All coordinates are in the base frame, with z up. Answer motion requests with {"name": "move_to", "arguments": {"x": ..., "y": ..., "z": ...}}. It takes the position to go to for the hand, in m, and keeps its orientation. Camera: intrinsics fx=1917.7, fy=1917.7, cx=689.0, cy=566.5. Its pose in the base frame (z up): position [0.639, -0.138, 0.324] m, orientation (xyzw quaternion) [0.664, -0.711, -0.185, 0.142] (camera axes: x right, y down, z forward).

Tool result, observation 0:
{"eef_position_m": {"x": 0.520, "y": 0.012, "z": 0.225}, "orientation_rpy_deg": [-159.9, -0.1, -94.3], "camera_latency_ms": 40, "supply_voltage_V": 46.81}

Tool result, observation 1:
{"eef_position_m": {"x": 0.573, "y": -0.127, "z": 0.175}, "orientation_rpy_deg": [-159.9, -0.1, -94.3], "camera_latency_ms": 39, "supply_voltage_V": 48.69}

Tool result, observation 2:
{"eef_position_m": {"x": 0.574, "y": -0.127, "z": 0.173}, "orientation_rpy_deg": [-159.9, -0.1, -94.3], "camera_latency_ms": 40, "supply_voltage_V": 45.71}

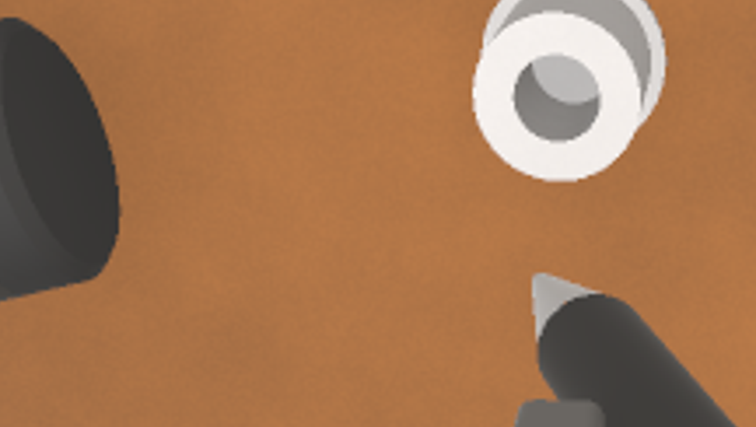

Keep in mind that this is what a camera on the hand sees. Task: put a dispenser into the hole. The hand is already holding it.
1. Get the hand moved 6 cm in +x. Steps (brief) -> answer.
Now at {"x": 0.574, "y": -0.127, "z": 0.173}
Move by {"x": 0.060, "y": 0.000, "z": 0.000}
x: 0.574 + 0.060 = 0.634
y: -0.127 + 0.000 = -0.127
z: 0.173 + 0.000 = 0.173
Answer: {"name": "move_to", "arguments": {"x": 0.634, "y": -0.127, "z": 0.173}}
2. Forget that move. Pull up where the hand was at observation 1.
{"x": 0.573, "y": -0.127, "z": 0.175}
